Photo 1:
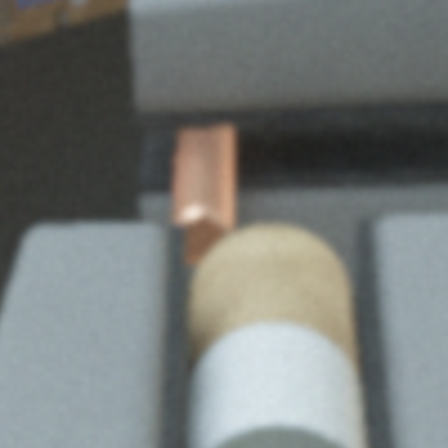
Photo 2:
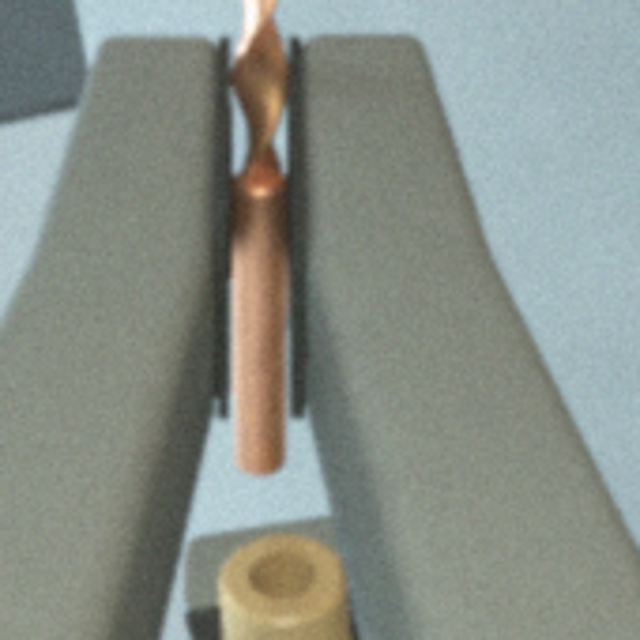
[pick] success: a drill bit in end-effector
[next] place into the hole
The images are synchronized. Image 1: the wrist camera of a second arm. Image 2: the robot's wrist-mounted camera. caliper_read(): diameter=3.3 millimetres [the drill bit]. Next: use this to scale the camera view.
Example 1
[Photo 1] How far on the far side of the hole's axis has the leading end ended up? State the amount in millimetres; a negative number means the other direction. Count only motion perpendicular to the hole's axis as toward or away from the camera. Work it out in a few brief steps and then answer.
Photo 1: leading end at (200, 238), hole at (270, 296)
Photo 2: leading end at (260, 463), hole at (282, 575)
Let g be the gap along the axis, d the offset away from photo 1's camera, and s the offset to the right in photo 1
s ≈ -3.7 mm
In photo 1 it looks 3.3 mm out along the axis: 0.39 g - 0.92 d - 0.03 s = 3.3
In photo 2 it looks 7.2 mm out along the axis: 0.72 g - 0.02 d - 0.69 s = 7.2
Solving: g = 6.4 mm, d = -0.7 mm
Final answer: -0.7
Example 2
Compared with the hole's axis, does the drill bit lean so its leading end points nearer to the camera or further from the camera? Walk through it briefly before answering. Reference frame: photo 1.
Leading end at (200, 238)
20 mm back along its center line: (205, 142)
If it were straight, that would be at (204, 120)
The difference has a component of 21.5 px further from the camera
At about 15.38 px/mm, that's 21.5 / 15.38 = 1.4 mm
Its tail end leans asin(1.4 / 20) = 4° that way, so its leading end points nearer to the camera
Final answer: Nearer
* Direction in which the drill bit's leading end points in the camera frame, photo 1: [-0.02, 0.40, -0.92]
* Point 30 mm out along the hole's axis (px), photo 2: (246, 186)
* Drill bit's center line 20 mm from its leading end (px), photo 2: (259, 204)
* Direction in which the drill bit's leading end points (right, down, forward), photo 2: [0.03, 0.82, 0.56]
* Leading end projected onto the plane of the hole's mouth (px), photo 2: (267, 536)
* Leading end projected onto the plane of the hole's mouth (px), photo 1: (199, 282)
